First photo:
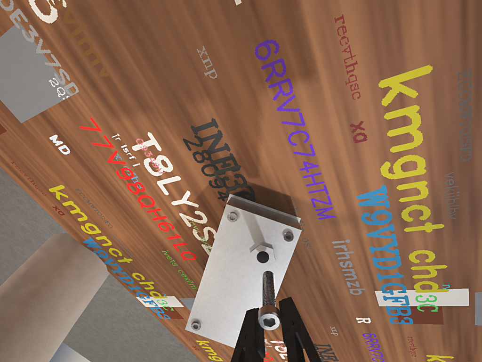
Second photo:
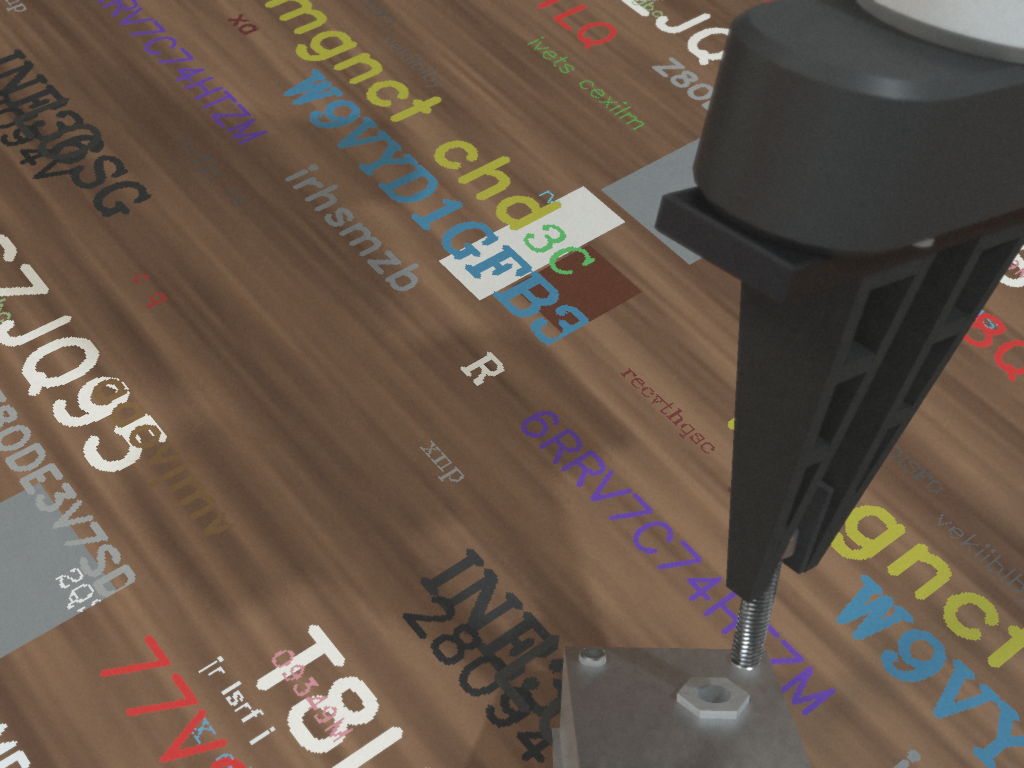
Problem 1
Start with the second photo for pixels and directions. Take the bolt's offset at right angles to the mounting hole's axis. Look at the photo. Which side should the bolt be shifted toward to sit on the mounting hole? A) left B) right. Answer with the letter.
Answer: A
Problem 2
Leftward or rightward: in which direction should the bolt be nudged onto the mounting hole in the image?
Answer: Leftward
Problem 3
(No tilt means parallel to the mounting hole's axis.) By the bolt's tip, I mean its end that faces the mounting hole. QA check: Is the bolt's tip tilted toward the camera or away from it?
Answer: The tip is tilted 7° away from the camera.
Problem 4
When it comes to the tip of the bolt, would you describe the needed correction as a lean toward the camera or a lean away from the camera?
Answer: Toward
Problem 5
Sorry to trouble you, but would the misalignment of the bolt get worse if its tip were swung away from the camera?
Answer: Yes
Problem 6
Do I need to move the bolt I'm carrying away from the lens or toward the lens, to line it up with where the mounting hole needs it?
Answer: I need to move it away from the lens.
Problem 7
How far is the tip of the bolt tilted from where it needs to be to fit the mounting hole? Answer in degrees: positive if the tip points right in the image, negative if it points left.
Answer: -5°
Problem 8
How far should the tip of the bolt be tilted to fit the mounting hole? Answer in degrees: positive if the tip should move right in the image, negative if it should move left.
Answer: +5°
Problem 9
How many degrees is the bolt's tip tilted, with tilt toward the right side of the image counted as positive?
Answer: -5°
